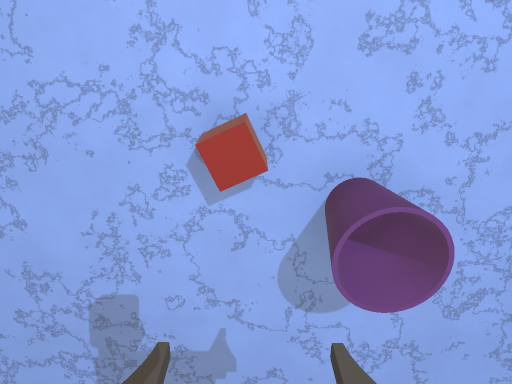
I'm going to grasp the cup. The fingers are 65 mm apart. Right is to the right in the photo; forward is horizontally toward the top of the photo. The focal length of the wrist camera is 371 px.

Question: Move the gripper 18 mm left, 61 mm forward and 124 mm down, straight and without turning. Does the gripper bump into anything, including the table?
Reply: No
